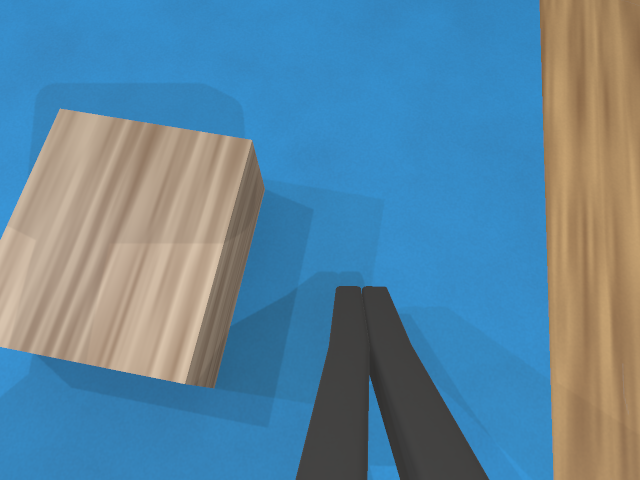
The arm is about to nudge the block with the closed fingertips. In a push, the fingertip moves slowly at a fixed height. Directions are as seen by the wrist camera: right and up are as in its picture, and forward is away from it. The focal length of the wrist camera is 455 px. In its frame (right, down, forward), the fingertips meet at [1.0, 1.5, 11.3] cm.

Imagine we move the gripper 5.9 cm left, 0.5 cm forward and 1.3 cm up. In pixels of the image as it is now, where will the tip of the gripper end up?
[129, 248]

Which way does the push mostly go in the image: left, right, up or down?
left

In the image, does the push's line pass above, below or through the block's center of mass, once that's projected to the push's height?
Through it

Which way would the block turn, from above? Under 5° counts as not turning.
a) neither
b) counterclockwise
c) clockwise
a
